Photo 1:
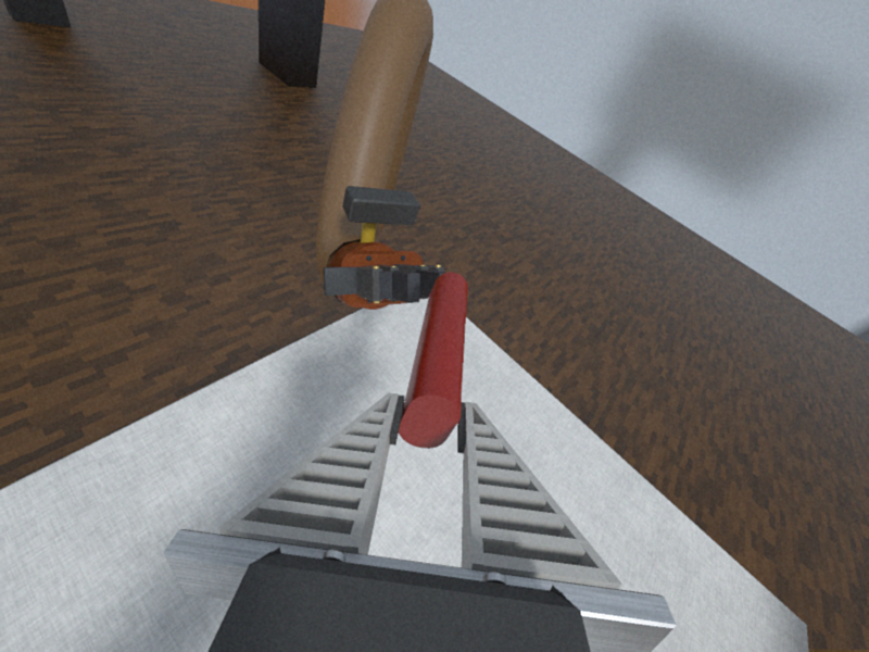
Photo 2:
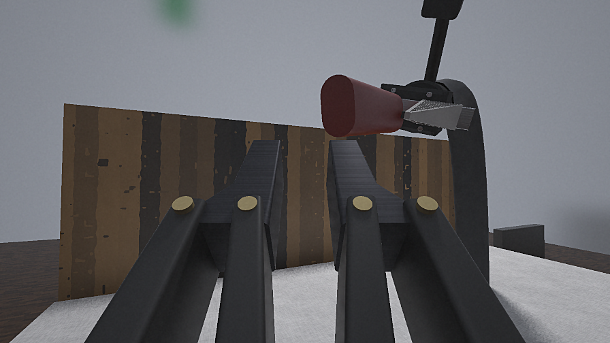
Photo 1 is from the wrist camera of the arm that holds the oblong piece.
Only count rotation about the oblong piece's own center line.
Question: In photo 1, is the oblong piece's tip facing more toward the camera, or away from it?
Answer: Away

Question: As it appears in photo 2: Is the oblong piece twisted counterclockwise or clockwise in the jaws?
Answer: Counterclockwise

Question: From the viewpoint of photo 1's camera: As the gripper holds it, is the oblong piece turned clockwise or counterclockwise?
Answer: Clockwise

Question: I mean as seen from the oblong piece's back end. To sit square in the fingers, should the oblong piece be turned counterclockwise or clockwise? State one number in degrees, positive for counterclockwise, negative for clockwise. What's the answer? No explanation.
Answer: +16

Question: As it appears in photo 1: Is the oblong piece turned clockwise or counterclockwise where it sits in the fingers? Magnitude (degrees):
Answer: 16 degrees clockwise
